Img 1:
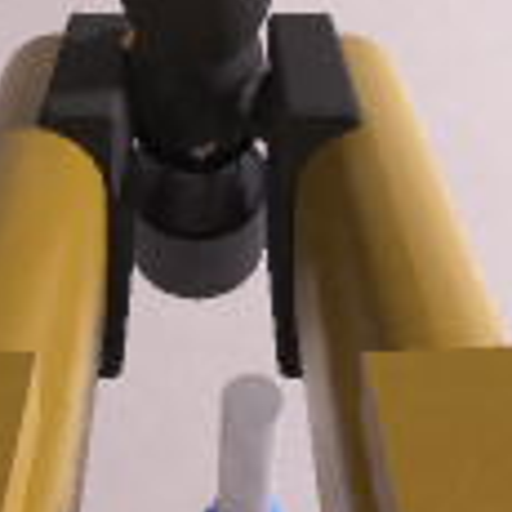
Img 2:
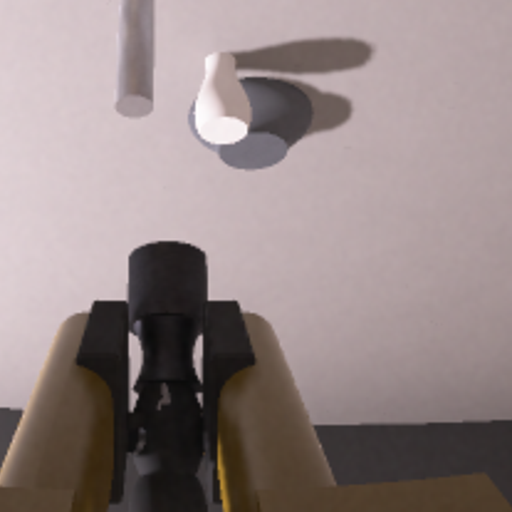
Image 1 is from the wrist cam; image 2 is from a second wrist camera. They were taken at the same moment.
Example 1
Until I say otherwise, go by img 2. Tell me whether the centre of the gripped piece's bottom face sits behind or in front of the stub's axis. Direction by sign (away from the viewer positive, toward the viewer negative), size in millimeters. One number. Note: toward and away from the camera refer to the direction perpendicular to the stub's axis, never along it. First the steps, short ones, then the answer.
Img 2: leading end at [167, 257], stub at [134, 106]
Img 1: leading end at [196, 241], stub at [251, 401]
Let g be the gap along the axis, d the offset away from img 2's camera, and s the offset to the right in img 2
s ≈ 5.9 mm
In img 2 it looks 24.4 mm out along the axis: 0.82 g + 0.58 d - 0.01 s = 24.4
In img 1 it looks 15.1 mm out along the axis: 0.37 g + 0.93 d - 0.06 s = 15.1
Solving: g = 25.2 mm, d = 6.6 mm
Answer: 6.6

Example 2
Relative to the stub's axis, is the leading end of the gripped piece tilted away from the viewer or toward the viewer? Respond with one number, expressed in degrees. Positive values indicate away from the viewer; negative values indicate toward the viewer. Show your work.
Leading end at [167, 257]
30 mm back along its center line: [167, 437]
If it were straight, that would be at [167, 437]
The difference has a component of 0.0 px toward the viewer
At about 1.55 px/mm, that's 0.0 / 1.55 = 0.0 mm
Its rear end leans asin(0.0 / 30) = 0° that way
Answer: 0
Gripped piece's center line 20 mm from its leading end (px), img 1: [196, 134]
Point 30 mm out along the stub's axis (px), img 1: [260, 281]
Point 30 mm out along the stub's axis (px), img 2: [130, 266]
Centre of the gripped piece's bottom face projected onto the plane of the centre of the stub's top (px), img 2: [167, 128]
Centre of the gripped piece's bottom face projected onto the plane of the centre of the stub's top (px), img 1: [197, 346]

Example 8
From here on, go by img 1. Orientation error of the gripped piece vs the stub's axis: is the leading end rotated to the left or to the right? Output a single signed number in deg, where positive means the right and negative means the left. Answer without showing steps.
0
